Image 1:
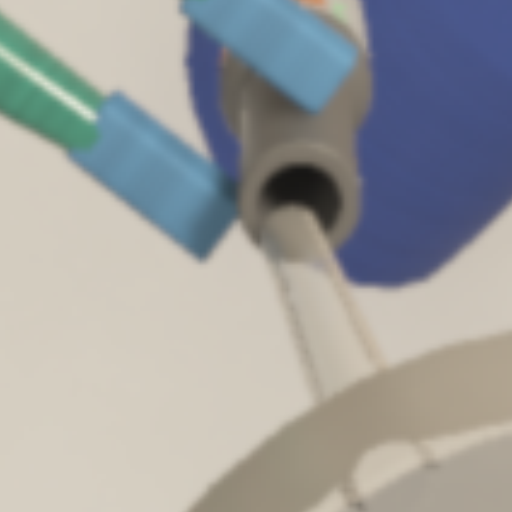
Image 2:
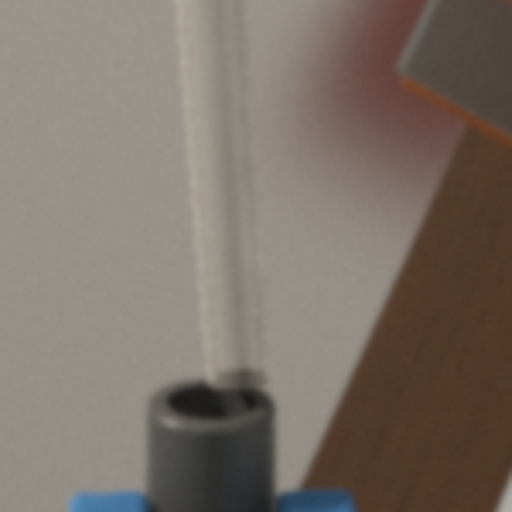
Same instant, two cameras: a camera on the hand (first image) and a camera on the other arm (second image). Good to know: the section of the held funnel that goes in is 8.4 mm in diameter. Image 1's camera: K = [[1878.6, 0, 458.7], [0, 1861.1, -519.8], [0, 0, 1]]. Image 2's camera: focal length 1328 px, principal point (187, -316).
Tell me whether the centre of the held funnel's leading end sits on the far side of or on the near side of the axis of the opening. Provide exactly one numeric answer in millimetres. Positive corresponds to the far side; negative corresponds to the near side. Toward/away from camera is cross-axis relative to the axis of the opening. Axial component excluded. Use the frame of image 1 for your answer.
+3

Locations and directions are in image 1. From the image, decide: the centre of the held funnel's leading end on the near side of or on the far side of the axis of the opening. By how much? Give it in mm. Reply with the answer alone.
far side, 3 mm

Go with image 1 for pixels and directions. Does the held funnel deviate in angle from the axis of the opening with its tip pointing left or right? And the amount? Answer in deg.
left, 10 degrees

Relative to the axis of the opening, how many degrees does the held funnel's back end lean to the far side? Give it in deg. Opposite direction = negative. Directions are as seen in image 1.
+2

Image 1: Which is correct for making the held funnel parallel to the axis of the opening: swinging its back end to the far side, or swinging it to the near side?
near side
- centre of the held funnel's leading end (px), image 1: (289, 236)
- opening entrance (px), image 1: (299, 204)
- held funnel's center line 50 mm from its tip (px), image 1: (391, 482)
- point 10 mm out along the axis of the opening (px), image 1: (300, 239)
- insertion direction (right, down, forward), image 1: [-0.10, 0.00, 1.00]
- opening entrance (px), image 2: (211, 401)
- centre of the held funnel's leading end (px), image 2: (239, 382)
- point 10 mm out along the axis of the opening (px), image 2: (211, 303)
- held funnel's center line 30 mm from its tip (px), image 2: (217, 93)
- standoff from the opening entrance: 2 mm
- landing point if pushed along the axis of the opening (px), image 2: (239, 397)
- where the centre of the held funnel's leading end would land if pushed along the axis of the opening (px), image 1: (289, 230)
